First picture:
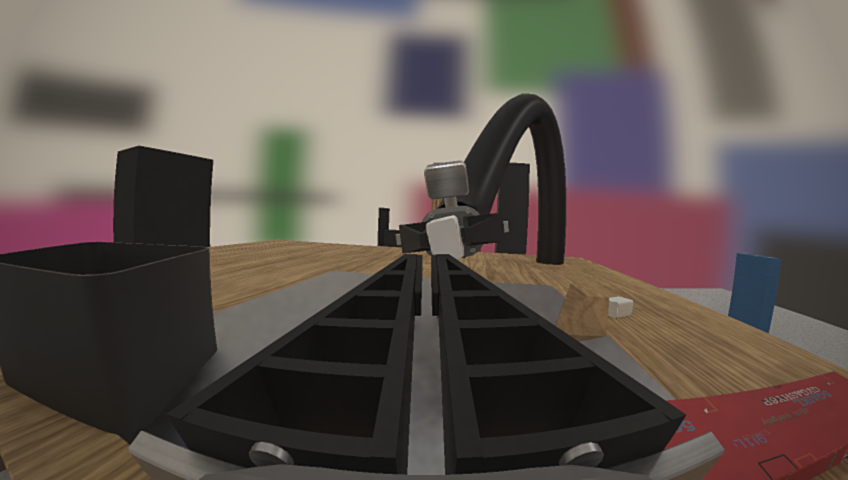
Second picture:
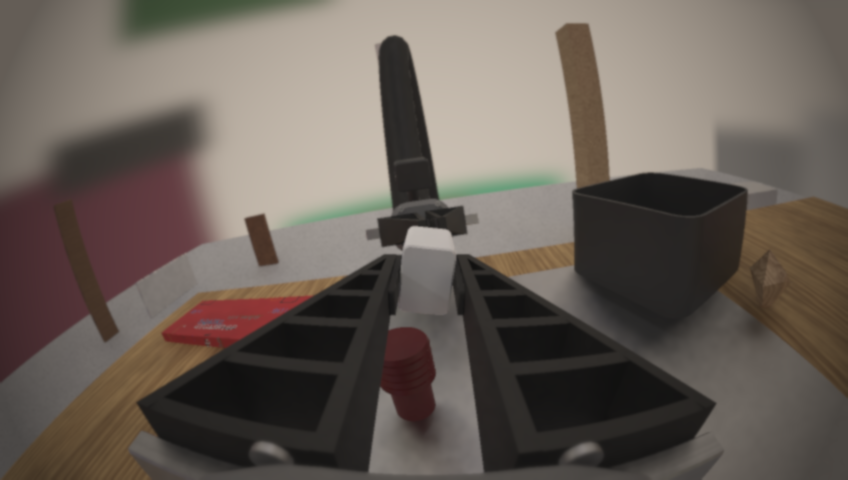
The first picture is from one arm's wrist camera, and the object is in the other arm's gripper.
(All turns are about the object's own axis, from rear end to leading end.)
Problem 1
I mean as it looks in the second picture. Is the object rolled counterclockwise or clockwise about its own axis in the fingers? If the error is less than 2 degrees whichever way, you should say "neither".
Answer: clockwise
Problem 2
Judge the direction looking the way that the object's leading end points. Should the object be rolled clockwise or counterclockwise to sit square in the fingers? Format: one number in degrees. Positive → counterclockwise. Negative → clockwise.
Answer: 6
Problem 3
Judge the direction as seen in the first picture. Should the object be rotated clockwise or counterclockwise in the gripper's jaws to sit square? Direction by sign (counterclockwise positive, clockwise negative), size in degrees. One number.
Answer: -6
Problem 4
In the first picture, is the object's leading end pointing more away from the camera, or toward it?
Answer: toward
